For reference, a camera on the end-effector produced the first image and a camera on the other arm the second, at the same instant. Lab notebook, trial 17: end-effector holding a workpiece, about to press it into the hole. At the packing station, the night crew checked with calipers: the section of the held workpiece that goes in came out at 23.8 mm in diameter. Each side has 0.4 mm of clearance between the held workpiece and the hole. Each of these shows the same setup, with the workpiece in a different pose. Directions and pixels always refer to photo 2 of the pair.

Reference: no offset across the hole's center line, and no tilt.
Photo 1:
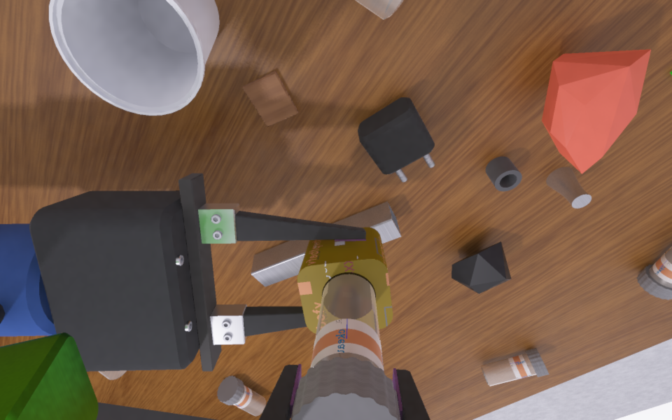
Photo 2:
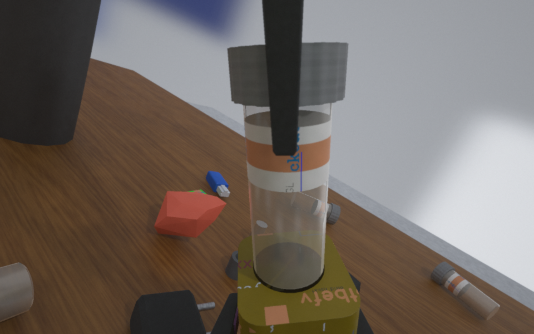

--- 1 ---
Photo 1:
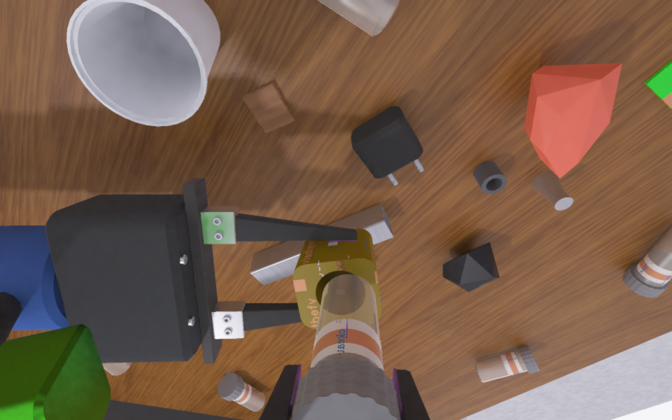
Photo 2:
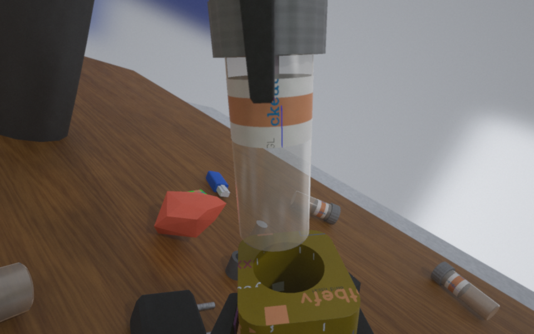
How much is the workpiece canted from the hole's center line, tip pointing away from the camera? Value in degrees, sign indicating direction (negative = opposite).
0.0

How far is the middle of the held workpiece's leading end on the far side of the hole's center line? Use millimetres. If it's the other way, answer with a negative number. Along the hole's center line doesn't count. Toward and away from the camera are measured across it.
4.2

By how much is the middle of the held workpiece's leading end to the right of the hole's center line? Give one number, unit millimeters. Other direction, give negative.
-4.7

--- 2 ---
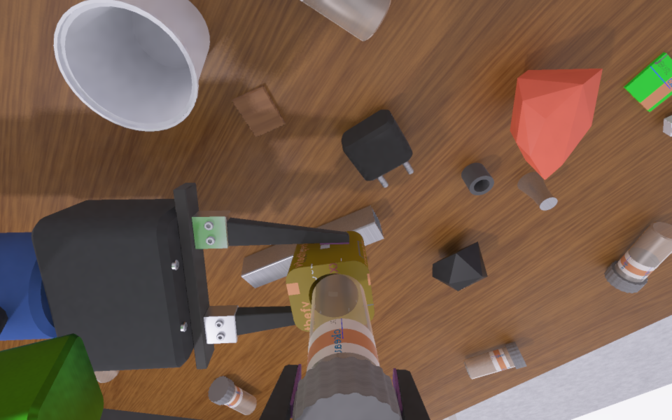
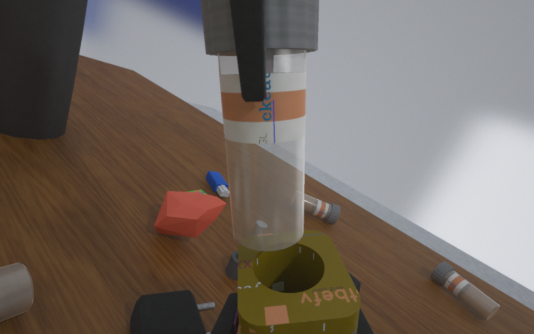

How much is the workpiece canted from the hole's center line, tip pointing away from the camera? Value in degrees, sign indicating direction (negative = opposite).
-2.3

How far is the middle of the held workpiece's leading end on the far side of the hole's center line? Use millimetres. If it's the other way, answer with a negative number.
2.7

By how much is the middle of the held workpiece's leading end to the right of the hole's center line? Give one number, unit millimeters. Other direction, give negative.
-6.6

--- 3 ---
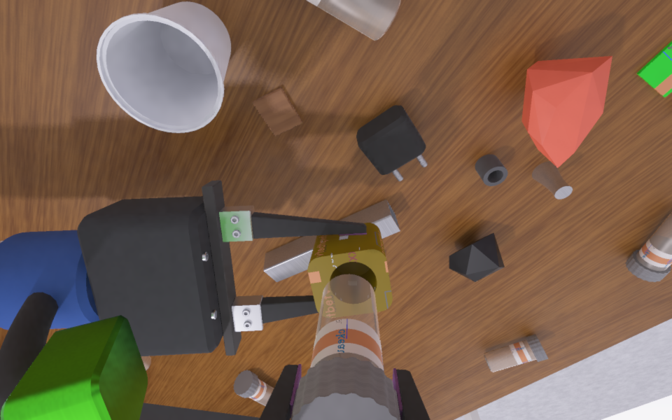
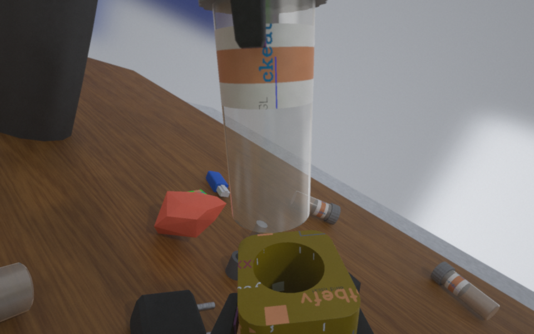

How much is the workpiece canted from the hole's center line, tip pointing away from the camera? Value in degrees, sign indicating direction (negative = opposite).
0.0

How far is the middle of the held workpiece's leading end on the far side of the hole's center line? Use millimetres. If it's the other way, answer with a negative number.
-1.7

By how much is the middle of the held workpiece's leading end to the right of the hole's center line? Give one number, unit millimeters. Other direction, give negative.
-5.4

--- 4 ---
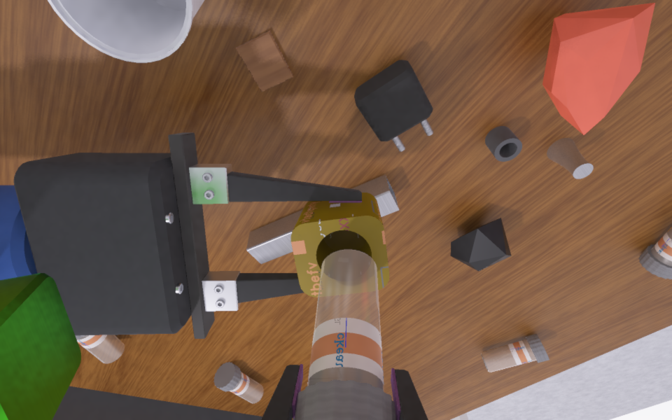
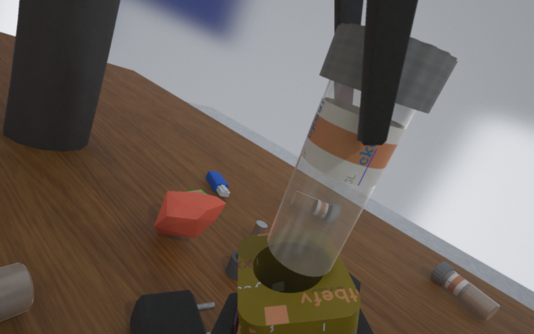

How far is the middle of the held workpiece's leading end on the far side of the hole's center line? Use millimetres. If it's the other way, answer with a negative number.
2.5

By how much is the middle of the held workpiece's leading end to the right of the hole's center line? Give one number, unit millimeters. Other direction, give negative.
3.7
